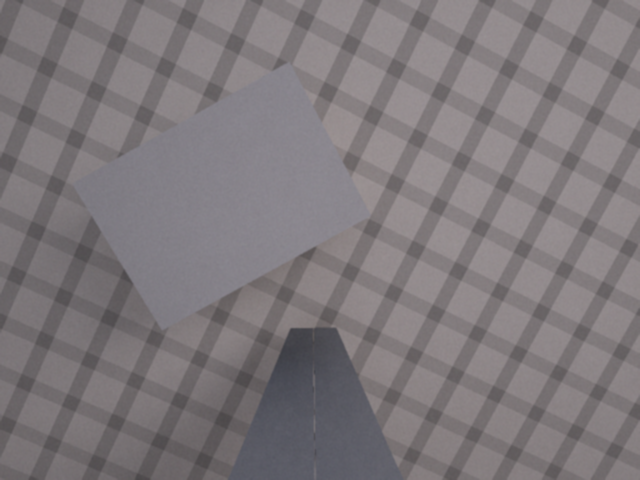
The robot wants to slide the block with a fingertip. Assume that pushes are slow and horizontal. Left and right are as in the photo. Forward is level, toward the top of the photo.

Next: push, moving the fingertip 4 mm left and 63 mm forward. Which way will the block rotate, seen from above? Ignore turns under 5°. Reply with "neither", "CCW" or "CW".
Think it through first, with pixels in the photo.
The push goes from (313, 339) to (299, 143).
In the photo, it goes mostly up.
The center of mass is at (234, 201). Projected to the push's height, it's at (239, 202).
The push's line passes right of the center of mass.
Pushing up, right of the center of mass, turns it counterclockwise.
Answer: CCW

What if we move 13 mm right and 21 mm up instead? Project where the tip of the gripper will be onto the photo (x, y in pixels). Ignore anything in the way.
(363, 368)
